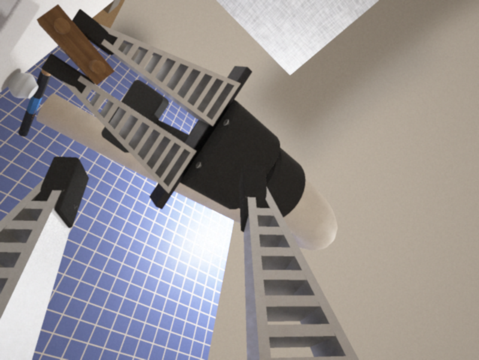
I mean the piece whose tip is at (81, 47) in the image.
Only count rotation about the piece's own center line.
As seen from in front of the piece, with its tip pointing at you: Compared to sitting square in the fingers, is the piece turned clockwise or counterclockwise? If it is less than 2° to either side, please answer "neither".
clockwise

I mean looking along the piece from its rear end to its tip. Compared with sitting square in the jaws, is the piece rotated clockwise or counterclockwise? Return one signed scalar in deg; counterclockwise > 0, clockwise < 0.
16
